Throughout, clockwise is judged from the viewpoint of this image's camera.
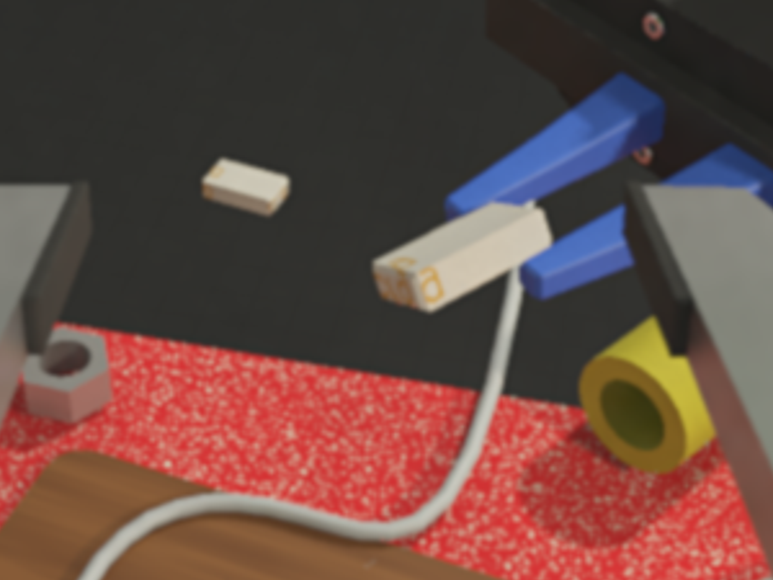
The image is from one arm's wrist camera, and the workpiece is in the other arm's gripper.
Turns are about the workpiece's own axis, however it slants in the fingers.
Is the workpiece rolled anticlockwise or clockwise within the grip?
anticlockwise
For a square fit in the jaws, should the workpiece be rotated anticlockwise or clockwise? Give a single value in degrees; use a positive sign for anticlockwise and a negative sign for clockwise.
-29
